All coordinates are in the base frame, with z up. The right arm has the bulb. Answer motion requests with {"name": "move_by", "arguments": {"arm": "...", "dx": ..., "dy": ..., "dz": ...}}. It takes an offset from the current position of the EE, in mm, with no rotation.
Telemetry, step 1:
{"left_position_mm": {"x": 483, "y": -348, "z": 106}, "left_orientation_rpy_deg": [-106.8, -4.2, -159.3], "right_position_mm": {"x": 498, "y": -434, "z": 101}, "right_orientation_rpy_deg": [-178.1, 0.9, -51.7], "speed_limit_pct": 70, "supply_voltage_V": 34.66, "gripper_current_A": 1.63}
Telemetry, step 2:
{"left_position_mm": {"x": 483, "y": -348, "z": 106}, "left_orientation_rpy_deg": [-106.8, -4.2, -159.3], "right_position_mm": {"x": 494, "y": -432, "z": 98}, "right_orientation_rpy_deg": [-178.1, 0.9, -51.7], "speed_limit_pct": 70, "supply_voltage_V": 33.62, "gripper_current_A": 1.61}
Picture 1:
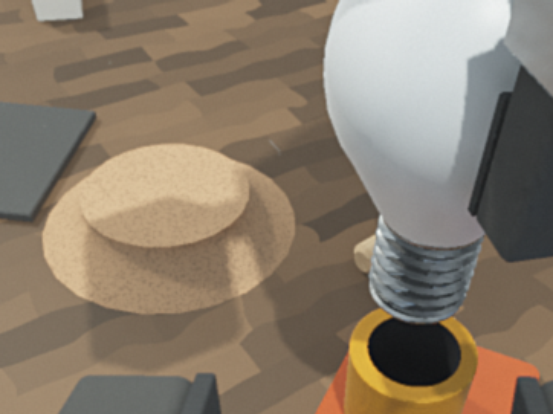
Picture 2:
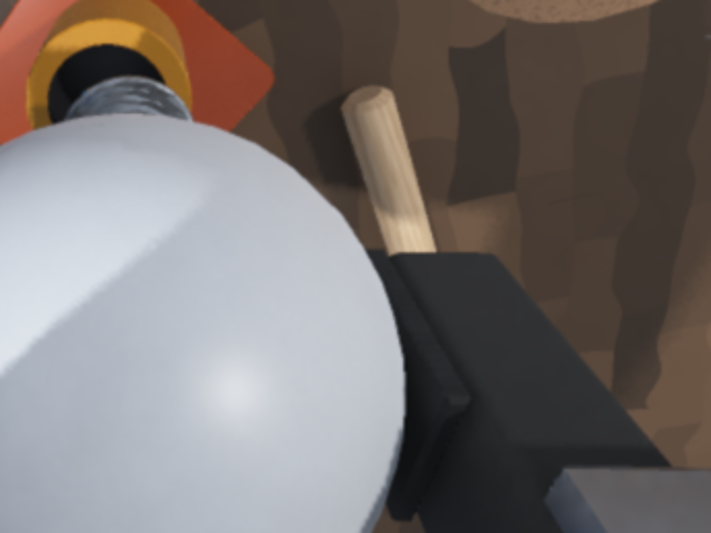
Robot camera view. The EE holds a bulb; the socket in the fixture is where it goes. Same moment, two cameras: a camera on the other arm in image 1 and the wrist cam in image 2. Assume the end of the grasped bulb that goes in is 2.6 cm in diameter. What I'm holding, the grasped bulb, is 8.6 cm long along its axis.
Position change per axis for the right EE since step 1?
{"x": -4, "y": 2, "z": -3}
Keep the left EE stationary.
{"name": "move_by", "arguments": {"arm": "left", "dx": 0, "dy": 0, "dz": 0}}
